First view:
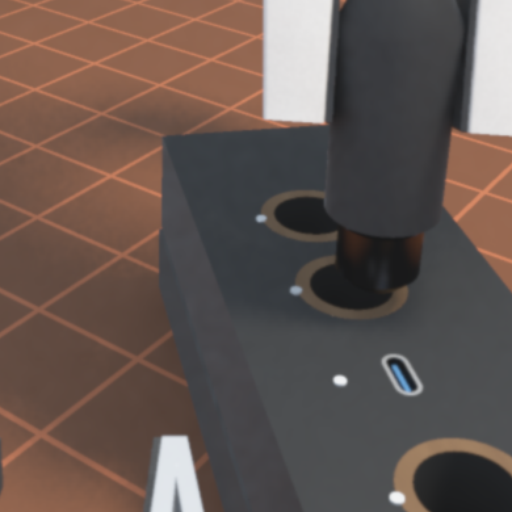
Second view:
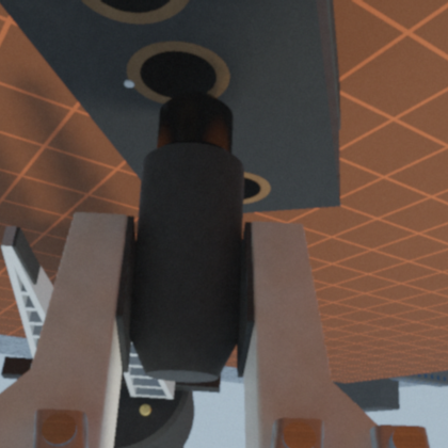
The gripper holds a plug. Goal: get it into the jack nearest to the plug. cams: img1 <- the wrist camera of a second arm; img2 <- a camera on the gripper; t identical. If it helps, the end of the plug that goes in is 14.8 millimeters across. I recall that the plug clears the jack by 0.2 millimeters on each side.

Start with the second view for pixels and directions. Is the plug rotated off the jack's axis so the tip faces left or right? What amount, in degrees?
Right, 1°

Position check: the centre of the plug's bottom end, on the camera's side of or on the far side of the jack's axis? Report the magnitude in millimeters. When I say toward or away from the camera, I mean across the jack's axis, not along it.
Far side, 3.2 mm

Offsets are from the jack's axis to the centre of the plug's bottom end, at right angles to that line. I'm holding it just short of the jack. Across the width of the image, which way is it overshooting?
To the right.

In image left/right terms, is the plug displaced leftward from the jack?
No
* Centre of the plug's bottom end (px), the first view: (376, 276)
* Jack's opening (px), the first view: (351, 285)
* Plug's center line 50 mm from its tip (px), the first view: (401, 6)
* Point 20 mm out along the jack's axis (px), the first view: (361, 189)
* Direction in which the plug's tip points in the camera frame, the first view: [-0.03, 0.91, 0.42]
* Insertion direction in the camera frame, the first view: [-0.04, 0.90, 0.43]
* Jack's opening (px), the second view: (178, 76)
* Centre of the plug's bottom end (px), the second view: (196, 107)
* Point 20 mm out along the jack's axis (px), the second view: (173, 168)
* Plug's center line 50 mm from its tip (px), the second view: (183, 350)
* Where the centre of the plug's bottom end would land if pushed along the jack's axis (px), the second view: (197, 87)
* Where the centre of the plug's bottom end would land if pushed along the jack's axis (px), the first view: (373, 297)

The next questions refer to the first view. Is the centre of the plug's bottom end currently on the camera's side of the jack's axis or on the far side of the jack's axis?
Camera's side

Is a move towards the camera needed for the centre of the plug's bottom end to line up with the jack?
No

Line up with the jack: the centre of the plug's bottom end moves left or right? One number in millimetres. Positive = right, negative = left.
-4.2

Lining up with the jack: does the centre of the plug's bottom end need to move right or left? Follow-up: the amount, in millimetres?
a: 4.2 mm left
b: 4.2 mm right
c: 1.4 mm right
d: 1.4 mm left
a
